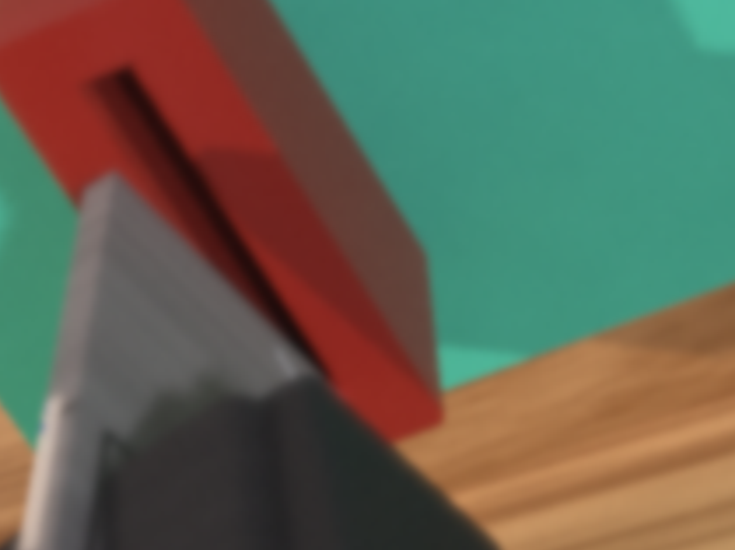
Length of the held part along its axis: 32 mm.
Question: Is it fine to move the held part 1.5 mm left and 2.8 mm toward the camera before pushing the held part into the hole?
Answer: No. Swing the held part's rear end 3.6° right, pivoting on its leading end. Turn it 12.0° clockwise, as seen from its rear end. Then make that move, and slide it straight in.
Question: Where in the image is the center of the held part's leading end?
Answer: [247, 324]
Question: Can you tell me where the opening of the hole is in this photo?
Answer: [219, 246]
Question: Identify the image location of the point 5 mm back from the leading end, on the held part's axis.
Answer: [242, 388]
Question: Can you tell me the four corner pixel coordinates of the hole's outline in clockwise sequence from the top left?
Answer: [89, 89], [130, 71], [341, 394], [302, 409]
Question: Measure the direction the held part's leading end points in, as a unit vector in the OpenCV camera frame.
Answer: [0.13, -0.47, 0.87]
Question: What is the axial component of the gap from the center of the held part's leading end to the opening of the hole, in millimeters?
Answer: 3.0 mm
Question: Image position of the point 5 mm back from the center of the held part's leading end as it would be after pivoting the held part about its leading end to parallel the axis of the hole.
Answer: [248, 388]
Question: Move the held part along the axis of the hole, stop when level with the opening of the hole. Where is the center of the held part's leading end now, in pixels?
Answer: [247, 287]
